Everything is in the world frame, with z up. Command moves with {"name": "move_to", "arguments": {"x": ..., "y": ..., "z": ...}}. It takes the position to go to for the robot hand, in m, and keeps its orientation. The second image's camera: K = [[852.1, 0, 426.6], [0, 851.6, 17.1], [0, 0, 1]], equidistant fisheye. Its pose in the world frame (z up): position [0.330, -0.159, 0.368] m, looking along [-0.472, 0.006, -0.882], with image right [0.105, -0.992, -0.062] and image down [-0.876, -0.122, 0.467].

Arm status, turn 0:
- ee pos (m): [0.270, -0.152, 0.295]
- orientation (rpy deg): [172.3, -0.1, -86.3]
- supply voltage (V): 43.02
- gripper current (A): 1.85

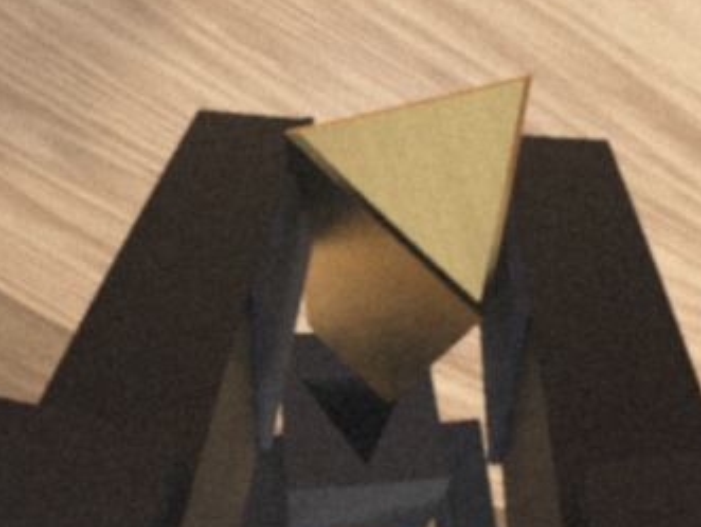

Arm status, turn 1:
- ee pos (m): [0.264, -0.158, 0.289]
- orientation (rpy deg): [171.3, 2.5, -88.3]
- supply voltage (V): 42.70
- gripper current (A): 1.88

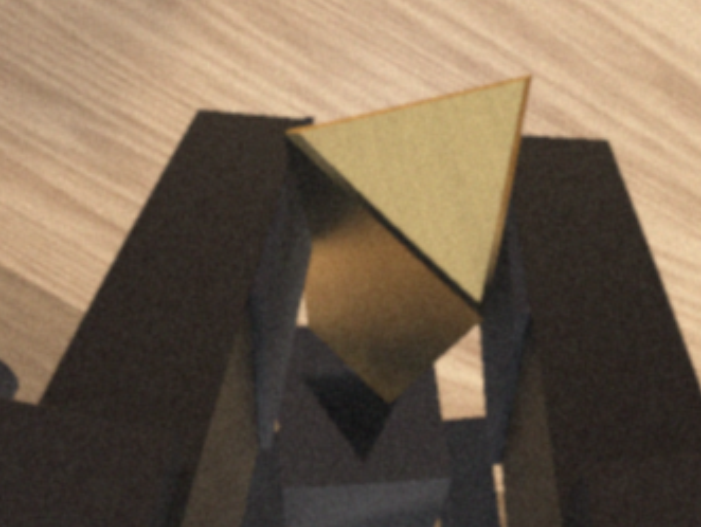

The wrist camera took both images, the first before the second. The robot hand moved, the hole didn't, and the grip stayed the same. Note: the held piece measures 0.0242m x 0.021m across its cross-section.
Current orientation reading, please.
[171.3, 2.5, -88.3]
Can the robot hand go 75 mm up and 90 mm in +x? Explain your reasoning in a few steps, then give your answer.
Now at [0.264, -0.158, 0.289]
Move by [0.090, 0.000, 0.075]
x: 0.264 + 0.090 = 0.354
y: -0.158 + 0.000 = -0.158
z: 0.289 + 0.075 = 0.364
Answer: {"name": "move_to", "arguments": {"x": 0.354, "y": -0.158, "z": 0.364}}
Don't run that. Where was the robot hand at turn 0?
[0.270, -0.152, 0.295]
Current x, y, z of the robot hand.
[0.264, -0.158, 0.289]
